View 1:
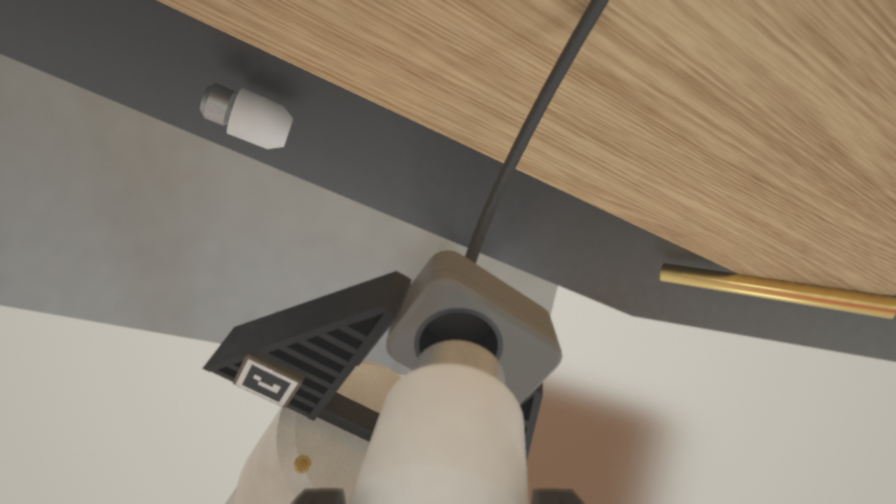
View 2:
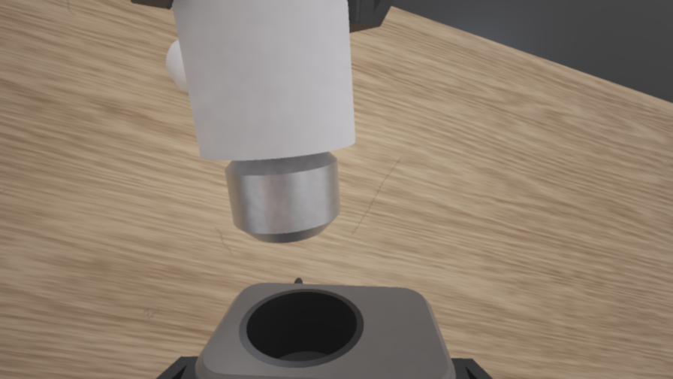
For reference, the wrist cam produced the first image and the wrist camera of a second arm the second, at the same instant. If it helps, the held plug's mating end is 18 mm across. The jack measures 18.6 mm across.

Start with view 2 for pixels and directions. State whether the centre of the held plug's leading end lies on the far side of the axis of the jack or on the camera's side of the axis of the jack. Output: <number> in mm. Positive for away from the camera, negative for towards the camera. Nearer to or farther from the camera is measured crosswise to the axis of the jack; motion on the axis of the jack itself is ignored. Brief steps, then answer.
View 2: leading end at (289, 228), jack at (302, 321)
View 1: leading end at (459, 371), jack at (458, 346)
Let g be the gap along the axis, d the offset away from view 2's camera, and s the offset to the right in view 2
s ≈ -1.8 mm
In view 2 it looks 15.1 mm out along the axis: 0.81 g + 0.58 d + 0.01 s = 15.1
In view 1 it looks 4.9 mm out along the axis: 0.59 g - 0.74 d + 0.33 s = 4.9
Solving: g = 15.3 mm, d = 4.7 mm
=> +4.7
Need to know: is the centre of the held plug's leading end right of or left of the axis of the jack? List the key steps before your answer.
Leading end at (289, 228), jack at (302, 321)
Gap along the axis ≈ 15.2 mm
Pushed straight in, it lands at (291, 305)
Its miss has a component of 10.3 px left
Scale that way ≈ 5.69 px/mm
Offset = 10.3 / 5.69 = 1.8 mm
=> left
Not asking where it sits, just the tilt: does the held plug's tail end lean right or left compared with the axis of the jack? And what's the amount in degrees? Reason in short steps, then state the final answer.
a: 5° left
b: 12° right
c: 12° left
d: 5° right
Leading end at (289, 228)
30 mm back along its center line: (267, 37)
If it were straight, that would be at (284, 37)
The difference has a component of 17.4 px left
At about 6.9 px/mm, that's 17.4 / 6.9 = 2.5 mm
Its tail end leans asin(2.5 / 30) = 5° that way, so its leading end points right
=> a
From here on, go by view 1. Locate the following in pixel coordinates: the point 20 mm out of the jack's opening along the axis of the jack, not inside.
(457, 407)
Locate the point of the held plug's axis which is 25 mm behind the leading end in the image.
(444, 476)
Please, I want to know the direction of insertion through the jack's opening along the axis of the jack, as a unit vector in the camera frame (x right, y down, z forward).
[0.02, -0.43, 0.90]
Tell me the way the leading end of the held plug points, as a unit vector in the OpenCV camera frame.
[0.10, -0.40, 0.91]
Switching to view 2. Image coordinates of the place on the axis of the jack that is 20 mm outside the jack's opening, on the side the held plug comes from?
(300, 209)
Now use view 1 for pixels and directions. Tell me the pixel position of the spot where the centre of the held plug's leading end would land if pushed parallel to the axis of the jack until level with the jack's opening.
(460, 327)
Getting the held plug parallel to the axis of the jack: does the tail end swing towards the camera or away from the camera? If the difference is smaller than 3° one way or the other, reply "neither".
neither
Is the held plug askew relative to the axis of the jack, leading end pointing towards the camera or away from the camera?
away
